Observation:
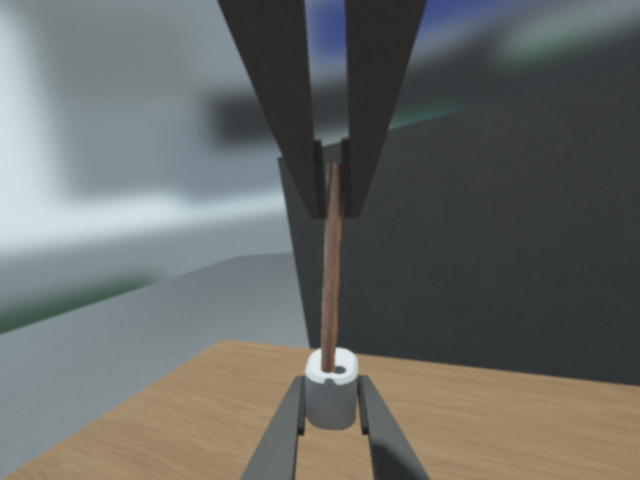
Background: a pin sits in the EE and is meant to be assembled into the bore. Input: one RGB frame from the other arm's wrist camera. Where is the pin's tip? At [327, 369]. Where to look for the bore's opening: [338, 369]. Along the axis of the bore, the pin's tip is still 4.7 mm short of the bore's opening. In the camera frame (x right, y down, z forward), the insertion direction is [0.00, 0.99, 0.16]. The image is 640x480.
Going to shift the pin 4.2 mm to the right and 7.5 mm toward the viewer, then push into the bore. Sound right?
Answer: Not yet. That move goes the wrong way. Tilt the pin's tail end 2.1° to the left, pivoting on its leading end. Shift the pin 4.2 mm to the right and 7.5 mm away from the viewer. Then slide it straight in.
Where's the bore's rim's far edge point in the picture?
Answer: [338, 364]
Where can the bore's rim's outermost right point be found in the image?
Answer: [346, 369]
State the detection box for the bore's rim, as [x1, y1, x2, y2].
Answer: [331, 364, 346, 373]
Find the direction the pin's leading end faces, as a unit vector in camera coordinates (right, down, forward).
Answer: [-0.03, 0.99, 0.16]
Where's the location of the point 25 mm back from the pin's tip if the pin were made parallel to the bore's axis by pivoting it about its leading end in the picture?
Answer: [327, 303]
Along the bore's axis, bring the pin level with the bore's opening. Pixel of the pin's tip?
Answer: [327, 380]
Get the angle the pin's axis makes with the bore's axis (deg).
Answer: 2.1
